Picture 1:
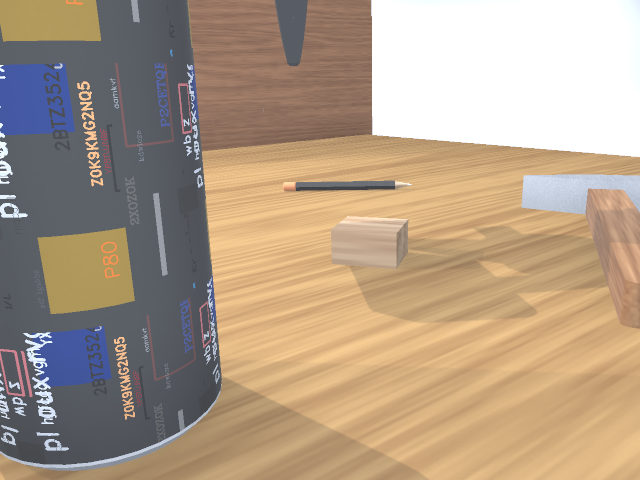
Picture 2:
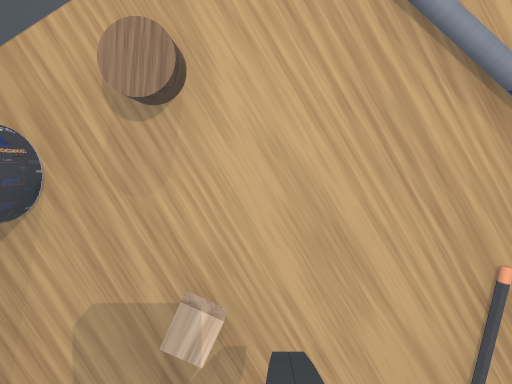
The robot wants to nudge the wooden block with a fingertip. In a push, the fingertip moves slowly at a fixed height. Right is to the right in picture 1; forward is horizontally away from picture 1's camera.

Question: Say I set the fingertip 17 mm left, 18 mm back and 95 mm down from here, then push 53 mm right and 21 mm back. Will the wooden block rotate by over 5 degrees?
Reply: Yes
